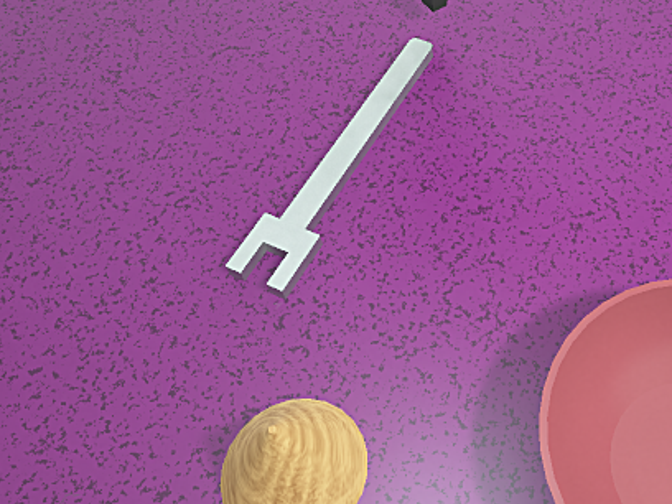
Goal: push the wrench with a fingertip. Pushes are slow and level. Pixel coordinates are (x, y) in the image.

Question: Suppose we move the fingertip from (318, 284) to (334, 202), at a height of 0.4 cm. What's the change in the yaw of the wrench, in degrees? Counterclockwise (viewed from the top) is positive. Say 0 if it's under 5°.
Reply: 0
